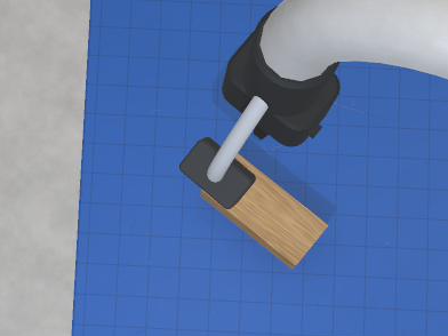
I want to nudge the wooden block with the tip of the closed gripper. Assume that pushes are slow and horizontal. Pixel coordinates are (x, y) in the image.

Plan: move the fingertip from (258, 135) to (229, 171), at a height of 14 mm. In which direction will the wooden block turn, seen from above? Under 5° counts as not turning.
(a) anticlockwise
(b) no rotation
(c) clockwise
a
